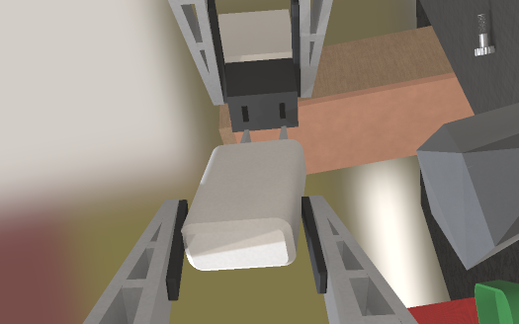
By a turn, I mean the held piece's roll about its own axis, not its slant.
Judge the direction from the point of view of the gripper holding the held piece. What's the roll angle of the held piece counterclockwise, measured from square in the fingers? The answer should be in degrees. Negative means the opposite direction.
10
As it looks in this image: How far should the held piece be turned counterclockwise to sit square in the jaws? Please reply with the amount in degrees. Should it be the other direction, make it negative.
-10
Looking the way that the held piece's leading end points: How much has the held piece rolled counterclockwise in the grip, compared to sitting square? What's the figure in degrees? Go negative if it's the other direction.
10
